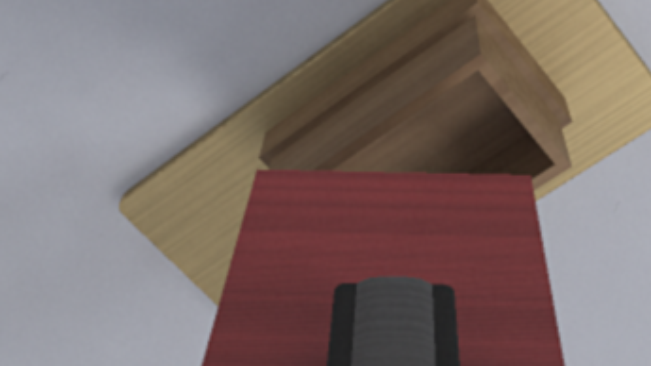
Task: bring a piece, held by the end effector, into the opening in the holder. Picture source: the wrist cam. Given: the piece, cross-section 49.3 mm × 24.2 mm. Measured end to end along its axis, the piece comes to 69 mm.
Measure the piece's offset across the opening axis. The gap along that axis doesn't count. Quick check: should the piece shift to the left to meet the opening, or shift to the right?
It should shift to the right.
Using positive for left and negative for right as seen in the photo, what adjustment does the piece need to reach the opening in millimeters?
-3.9 mm
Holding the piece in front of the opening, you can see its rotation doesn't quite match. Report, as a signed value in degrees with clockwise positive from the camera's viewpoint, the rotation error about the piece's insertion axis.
+39 degrees
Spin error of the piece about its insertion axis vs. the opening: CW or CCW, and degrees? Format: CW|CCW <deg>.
CW 39
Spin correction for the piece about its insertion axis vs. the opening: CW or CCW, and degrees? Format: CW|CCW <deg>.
CCW 39
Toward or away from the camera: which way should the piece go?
Away from the camera
